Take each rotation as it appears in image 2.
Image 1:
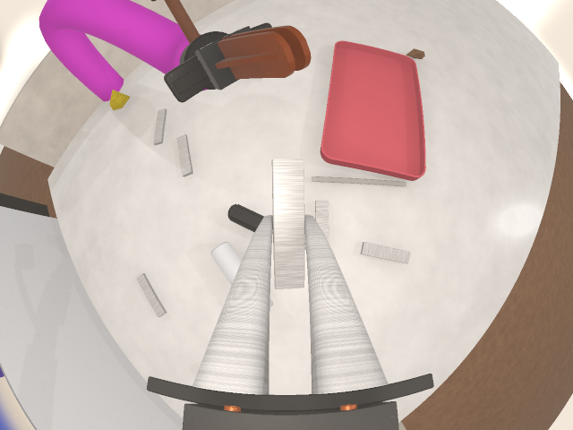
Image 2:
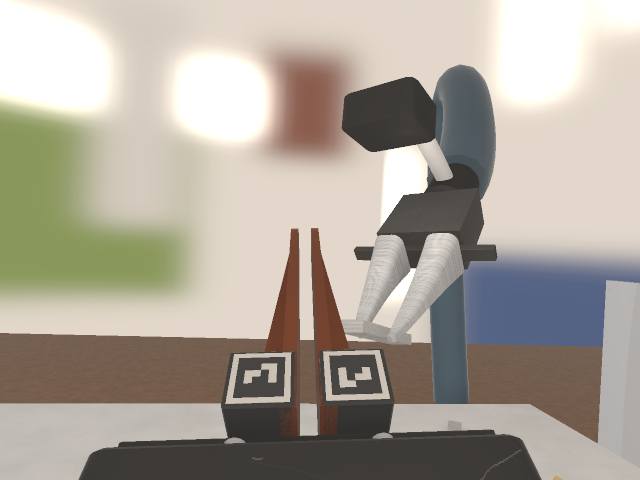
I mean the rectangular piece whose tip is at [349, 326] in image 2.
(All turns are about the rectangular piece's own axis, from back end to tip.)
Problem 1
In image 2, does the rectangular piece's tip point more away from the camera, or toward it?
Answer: Toward

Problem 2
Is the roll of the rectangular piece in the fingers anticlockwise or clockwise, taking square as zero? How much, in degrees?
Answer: Anticlockwise, 6°

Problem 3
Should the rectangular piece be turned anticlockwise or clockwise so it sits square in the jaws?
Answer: Clockwise
